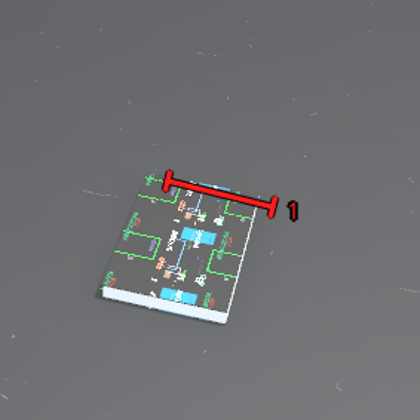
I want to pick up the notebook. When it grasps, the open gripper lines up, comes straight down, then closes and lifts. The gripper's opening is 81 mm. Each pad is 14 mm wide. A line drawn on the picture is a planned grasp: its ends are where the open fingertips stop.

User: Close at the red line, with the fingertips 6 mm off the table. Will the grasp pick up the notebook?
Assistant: No
